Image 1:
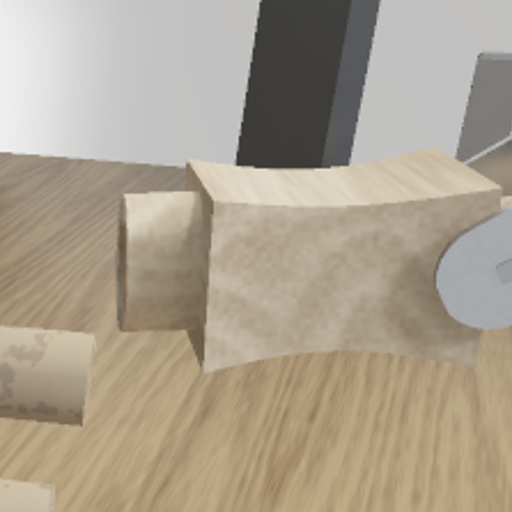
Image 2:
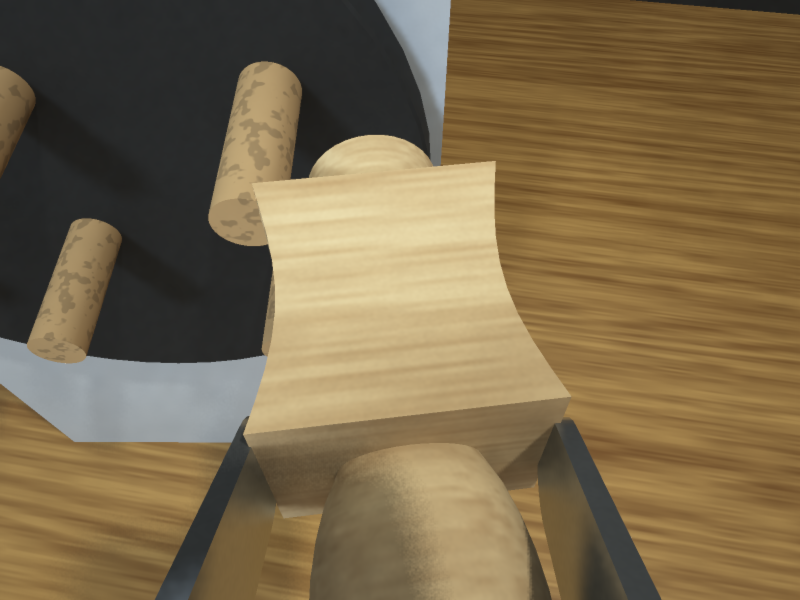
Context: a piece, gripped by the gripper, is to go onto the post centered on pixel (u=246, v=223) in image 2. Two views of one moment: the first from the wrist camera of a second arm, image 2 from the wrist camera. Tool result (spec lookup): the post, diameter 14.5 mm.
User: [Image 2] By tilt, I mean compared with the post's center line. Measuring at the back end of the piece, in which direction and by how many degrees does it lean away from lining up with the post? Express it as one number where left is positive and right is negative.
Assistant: -6°

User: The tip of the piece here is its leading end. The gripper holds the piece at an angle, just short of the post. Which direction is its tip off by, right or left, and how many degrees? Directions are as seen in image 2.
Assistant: Left, 6 degrees

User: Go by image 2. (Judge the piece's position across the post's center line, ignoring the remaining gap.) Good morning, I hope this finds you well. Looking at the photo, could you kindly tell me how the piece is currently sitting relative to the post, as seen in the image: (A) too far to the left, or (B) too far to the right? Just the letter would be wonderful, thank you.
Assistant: B

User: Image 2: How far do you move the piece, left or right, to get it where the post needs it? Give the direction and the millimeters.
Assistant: 22.2 mm left

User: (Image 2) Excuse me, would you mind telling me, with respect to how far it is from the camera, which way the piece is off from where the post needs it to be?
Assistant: Too near the camera

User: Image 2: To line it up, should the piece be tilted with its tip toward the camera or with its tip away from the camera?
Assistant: Tilt it 6° with its tip toward the camera.

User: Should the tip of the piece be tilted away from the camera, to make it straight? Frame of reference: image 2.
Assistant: No

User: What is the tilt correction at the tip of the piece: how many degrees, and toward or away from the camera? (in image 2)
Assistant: 6° toward the camera
